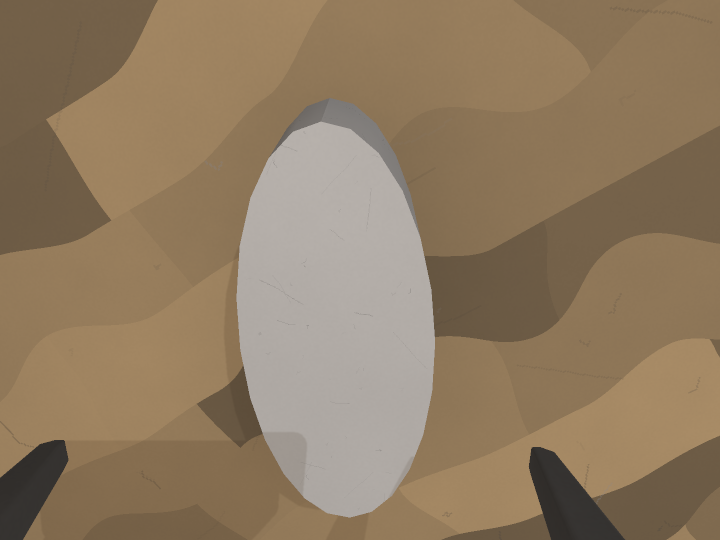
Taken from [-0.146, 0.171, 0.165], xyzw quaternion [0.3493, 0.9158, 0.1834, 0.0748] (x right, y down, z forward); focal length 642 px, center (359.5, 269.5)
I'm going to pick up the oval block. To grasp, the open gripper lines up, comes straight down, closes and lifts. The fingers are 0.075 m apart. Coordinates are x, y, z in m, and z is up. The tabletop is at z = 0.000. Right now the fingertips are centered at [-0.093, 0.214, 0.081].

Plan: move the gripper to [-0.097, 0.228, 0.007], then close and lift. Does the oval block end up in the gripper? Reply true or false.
true

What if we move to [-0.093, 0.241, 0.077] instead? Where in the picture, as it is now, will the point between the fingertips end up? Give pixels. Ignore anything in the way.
[405, 530]

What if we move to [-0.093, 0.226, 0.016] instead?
[353, 317]

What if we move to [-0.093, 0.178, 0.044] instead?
[189, 223]
